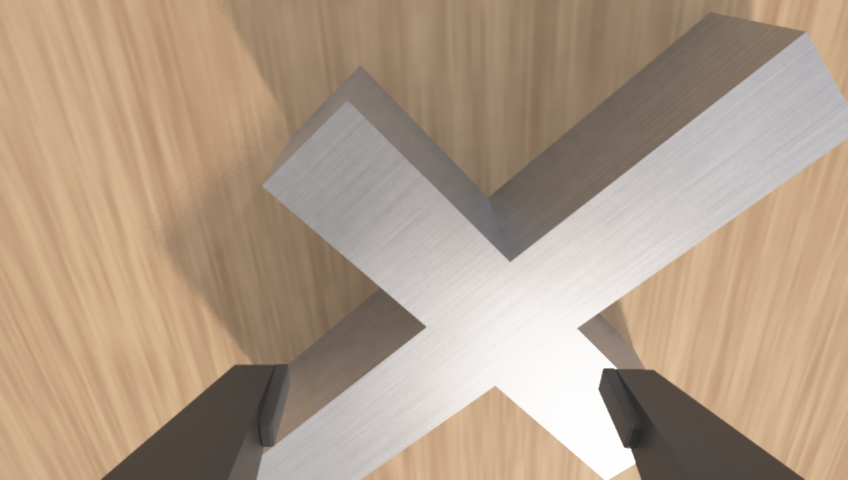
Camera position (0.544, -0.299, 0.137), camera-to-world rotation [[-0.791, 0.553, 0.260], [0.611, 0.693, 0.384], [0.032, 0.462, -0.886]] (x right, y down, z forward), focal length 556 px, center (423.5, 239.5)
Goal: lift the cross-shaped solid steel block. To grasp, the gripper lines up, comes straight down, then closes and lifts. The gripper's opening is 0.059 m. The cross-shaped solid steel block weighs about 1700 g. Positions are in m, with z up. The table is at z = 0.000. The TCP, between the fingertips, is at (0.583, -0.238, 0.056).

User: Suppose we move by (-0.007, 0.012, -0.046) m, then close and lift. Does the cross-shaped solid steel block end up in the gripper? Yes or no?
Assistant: Yes
